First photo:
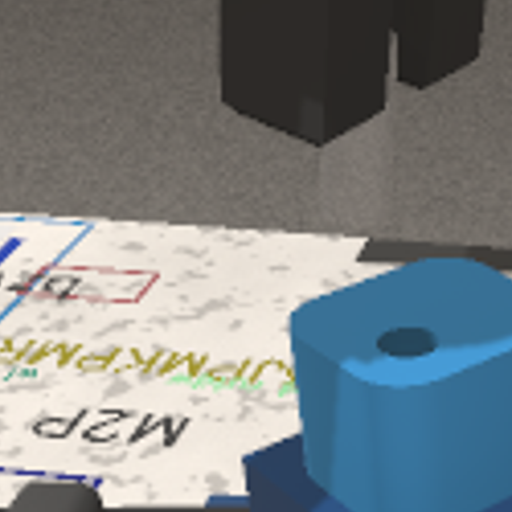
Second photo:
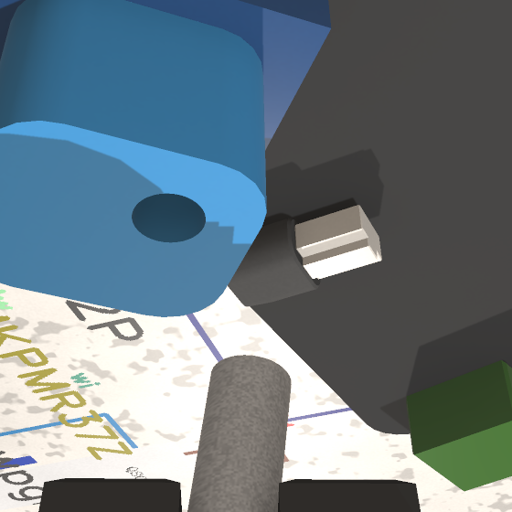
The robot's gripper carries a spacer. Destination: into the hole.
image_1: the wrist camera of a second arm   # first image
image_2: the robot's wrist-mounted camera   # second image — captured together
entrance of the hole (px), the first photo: (408, 342)
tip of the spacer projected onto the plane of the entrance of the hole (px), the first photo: (368, 372)
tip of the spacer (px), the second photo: (250, 379)
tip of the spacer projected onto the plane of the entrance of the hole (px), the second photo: (249, 218)
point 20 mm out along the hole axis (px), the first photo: (400, 214)
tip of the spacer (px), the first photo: (355, 215)
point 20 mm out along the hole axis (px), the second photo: (159, 350)

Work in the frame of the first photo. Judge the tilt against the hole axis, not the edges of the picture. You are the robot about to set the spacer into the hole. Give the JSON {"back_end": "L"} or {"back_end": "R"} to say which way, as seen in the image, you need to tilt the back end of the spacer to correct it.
{"back_end": "L"}
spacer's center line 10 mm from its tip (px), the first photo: (358, 138)

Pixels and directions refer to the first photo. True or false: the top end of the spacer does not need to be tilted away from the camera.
True

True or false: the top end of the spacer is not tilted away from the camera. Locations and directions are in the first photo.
False

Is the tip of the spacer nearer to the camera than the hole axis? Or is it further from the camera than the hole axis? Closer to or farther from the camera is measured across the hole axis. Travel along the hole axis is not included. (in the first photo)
nearer

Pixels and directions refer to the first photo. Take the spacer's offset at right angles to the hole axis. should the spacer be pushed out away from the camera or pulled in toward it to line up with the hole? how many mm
pushed out away from the camera, 8 mm
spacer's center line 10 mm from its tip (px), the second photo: (240, 459)
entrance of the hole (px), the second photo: (168, 218)

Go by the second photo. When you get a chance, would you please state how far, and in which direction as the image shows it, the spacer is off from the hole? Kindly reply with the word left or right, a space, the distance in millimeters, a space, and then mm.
right 10 mm
